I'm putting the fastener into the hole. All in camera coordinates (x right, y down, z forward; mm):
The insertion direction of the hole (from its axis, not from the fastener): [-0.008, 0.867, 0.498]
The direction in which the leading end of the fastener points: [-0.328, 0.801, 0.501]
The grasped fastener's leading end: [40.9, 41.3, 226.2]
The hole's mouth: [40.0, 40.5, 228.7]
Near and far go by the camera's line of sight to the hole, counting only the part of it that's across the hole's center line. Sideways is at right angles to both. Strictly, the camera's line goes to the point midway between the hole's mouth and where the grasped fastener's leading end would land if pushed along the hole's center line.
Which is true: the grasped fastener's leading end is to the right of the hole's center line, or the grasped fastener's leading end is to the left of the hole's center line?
right
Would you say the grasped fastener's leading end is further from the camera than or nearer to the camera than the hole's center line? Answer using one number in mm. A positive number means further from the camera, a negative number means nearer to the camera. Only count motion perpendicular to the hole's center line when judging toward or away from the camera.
-2.2
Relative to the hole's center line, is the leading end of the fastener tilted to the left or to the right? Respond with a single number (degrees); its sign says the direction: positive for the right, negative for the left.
-19
